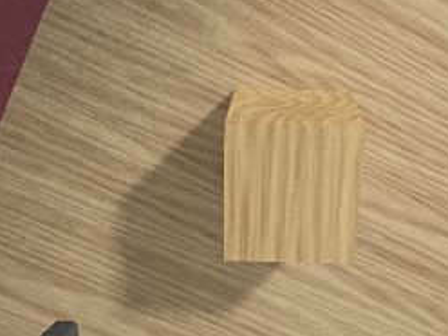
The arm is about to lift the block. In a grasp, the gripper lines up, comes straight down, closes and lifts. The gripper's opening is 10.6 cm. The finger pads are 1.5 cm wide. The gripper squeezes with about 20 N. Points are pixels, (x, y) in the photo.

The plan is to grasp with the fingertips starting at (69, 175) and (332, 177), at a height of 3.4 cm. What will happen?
A finger hits the block on the way in.
